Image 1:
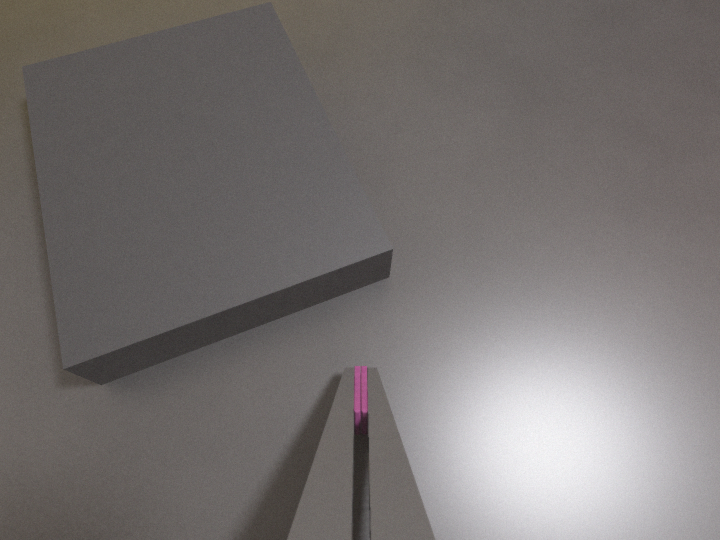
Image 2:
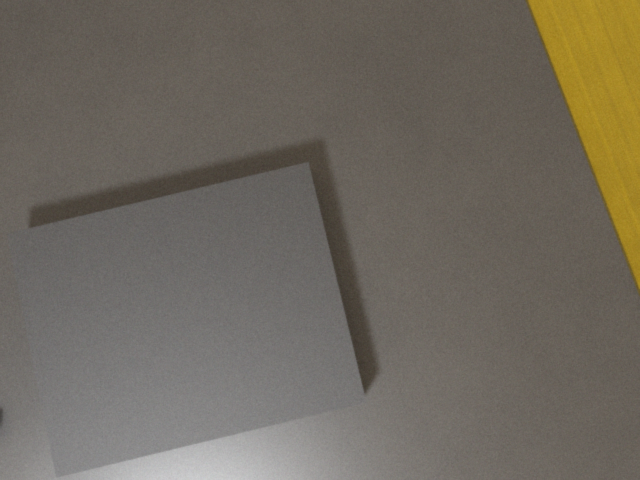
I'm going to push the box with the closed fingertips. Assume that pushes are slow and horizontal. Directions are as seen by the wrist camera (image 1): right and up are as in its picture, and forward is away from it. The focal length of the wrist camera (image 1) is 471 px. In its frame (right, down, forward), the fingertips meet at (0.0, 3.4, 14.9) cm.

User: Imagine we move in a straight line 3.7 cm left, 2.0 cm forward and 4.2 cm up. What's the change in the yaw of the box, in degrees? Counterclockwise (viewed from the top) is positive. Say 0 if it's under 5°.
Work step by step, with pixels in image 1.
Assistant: The push goes from (360, 376) to (258, 246).
In image 1, it goes mostly up.
The center of mass is at (197, 167). Projected to the push's height, it's at (202, 177).
The push's line passes through the center of mass.
Pushing up, through the center of mass, slides it with almost no turn.
Answer: 0
